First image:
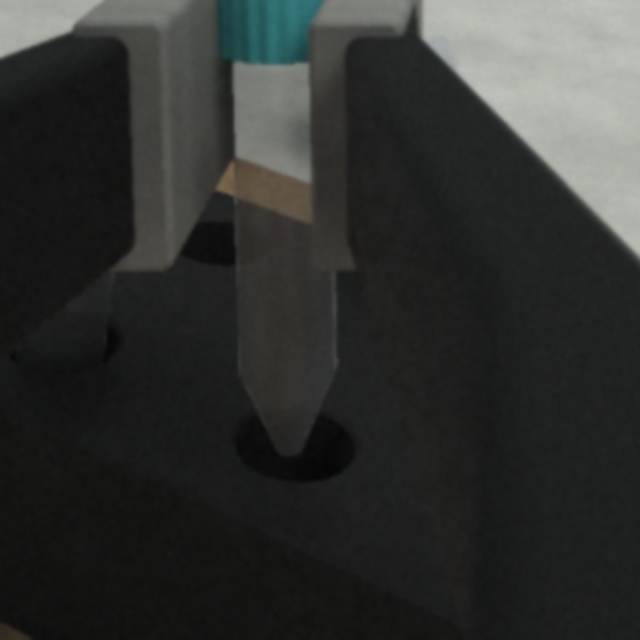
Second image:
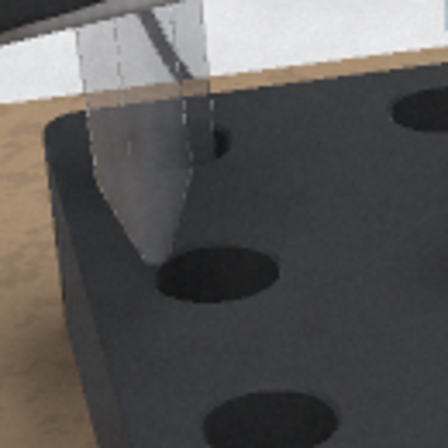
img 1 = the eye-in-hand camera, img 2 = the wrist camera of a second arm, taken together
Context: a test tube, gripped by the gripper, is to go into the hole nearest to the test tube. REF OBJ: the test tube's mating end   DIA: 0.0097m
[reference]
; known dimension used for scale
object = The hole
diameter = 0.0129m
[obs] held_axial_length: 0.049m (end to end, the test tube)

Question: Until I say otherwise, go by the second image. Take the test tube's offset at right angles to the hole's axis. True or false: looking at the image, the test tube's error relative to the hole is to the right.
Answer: False
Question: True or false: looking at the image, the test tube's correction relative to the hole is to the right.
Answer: True
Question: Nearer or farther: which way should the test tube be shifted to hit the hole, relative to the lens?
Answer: Farther
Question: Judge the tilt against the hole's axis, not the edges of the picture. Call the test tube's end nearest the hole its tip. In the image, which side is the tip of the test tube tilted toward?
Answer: Right
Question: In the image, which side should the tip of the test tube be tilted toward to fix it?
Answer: Left
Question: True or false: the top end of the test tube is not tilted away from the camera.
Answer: False
